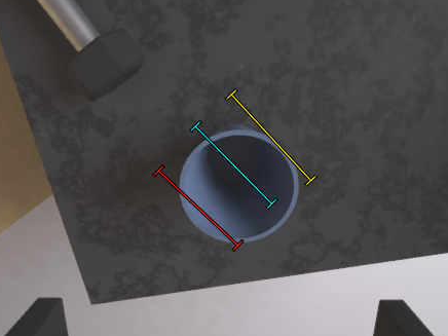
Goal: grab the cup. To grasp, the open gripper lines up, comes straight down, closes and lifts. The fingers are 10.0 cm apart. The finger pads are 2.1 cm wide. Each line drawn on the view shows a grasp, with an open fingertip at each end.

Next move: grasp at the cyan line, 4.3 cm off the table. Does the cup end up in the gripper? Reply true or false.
true
